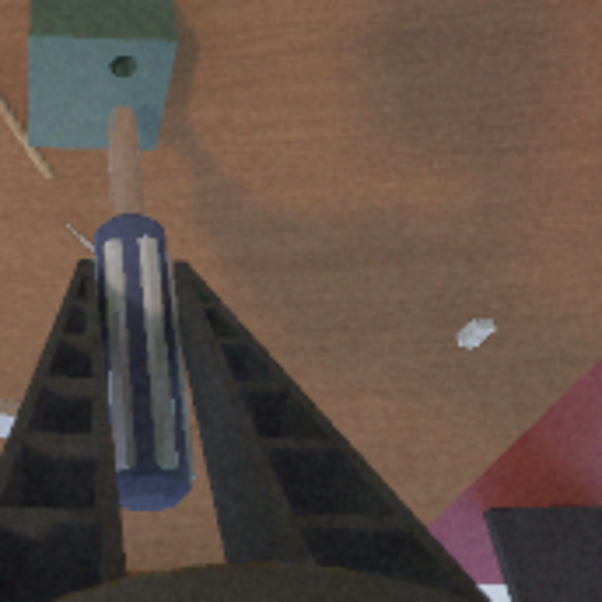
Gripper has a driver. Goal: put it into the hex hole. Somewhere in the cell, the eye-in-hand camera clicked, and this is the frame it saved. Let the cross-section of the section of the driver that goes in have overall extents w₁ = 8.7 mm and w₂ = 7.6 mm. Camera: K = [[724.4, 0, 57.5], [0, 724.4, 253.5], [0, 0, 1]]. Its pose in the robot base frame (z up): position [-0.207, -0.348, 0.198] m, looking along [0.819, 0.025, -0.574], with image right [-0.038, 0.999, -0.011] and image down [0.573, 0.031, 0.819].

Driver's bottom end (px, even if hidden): (121, 115)
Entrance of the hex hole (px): (123, 66)
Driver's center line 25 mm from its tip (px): (125, 180)
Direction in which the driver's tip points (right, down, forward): [0.00, -0.83, 0.56]
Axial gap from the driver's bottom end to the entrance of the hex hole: 0.0181 m
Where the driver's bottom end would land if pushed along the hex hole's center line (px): (118, 73)
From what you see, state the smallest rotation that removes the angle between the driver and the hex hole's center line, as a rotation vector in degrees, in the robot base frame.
[1, -1, 0]
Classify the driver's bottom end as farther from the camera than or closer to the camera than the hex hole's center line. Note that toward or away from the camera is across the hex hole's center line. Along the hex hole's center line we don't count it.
Farther
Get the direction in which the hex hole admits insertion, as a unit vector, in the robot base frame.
[0.00, 0.00, -1.00]
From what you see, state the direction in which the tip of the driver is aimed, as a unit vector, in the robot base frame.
[-0.02, -0.01, -1.00]
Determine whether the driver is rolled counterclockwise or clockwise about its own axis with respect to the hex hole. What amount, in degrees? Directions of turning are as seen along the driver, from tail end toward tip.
Can't tell exactly from this view: probably between 28° clockwise and 9° counterclockwise. I'd look again from closer, or from another side.
